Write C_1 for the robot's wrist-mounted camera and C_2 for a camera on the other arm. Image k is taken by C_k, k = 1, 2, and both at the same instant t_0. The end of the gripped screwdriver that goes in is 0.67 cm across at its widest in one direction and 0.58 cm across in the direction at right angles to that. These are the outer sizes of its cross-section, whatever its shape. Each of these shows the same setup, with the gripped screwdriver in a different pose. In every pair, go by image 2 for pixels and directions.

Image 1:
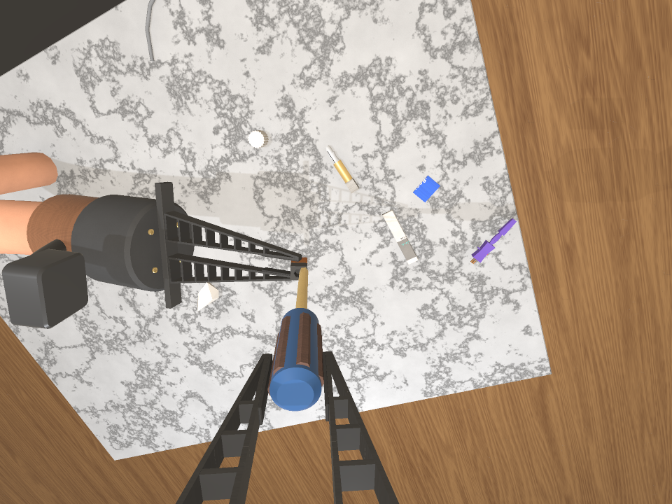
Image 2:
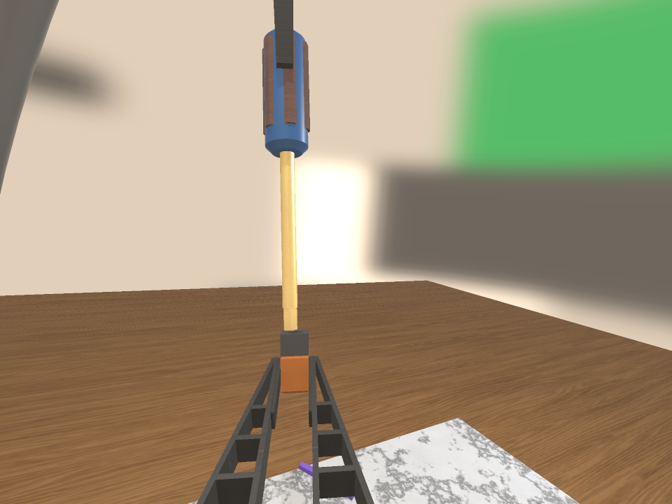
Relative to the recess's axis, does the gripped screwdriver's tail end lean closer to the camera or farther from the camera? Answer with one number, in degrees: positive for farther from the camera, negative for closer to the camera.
-1
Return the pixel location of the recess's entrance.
(294, 331)

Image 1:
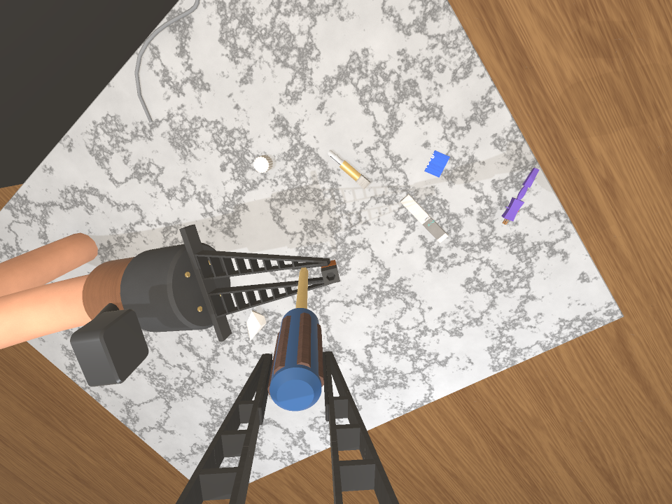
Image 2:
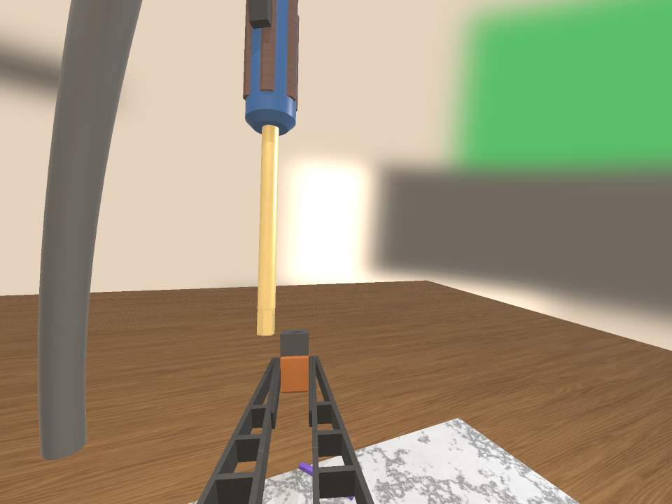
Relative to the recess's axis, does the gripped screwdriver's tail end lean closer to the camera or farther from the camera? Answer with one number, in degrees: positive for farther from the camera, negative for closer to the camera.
-1
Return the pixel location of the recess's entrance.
(294, 331)

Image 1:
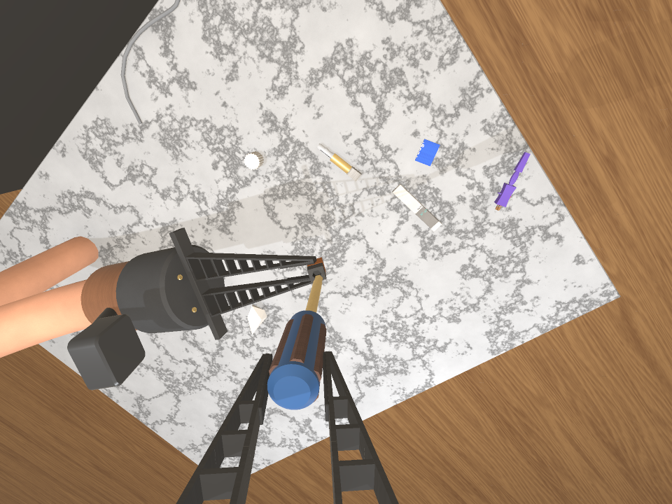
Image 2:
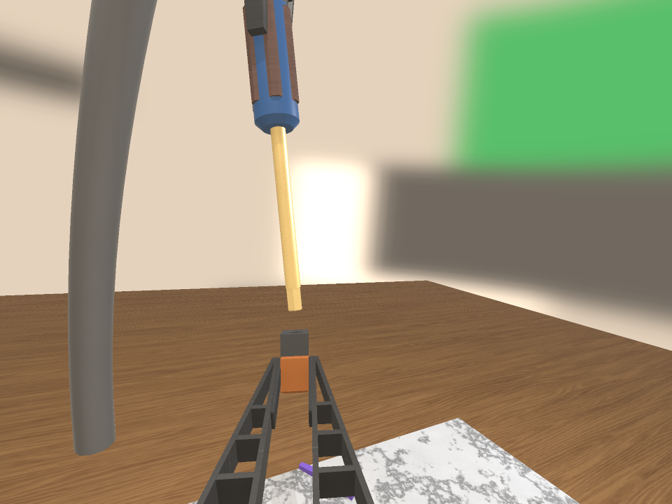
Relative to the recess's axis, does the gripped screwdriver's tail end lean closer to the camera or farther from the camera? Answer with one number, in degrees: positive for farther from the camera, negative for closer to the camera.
-4
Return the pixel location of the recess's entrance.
(294, 331)

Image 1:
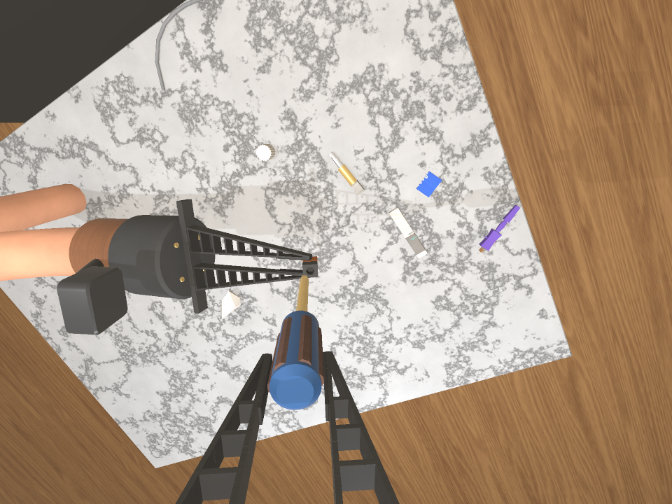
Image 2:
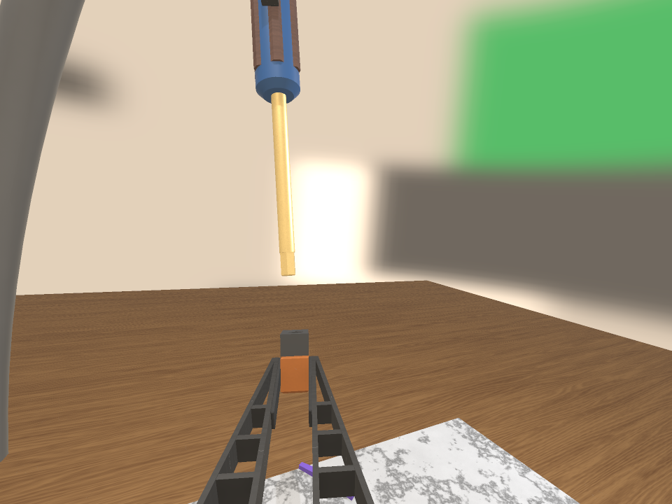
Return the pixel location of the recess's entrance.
(294, 331)
